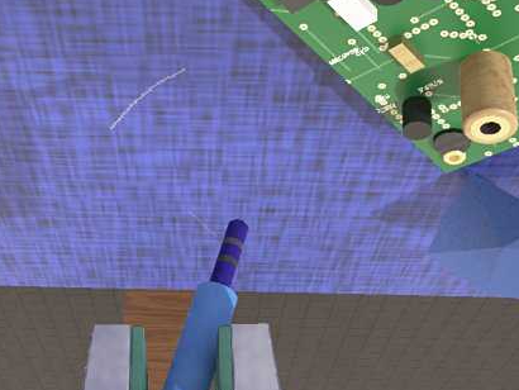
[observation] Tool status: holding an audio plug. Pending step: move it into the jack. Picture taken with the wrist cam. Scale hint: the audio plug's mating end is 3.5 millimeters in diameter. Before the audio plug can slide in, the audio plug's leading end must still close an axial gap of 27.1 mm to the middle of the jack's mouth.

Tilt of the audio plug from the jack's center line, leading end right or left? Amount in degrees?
right, 9 deg
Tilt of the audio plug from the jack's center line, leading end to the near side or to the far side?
far side
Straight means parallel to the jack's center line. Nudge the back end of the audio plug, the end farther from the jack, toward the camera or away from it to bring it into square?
Away from it
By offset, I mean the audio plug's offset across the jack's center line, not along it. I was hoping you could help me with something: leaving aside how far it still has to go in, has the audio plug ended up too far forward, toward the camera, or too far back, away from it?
forward
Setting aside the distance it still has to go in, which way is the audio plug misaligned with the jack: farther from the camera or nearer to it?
Nearer
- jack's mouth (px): [490, 128]
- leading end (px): [239, 223]
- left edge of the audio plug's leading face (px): [232, 222]
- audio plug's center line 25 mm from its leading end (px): [197, 354]
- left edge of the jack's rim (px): [479, 128]
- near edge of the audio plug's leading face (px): [238, 219]
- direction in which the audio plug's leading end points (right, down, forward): [0.29, -0.76, 0.58]
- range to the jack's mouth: 16.8 cm
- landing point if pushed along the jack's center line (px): [253, 103]
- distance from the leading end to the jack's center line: 0.043 m
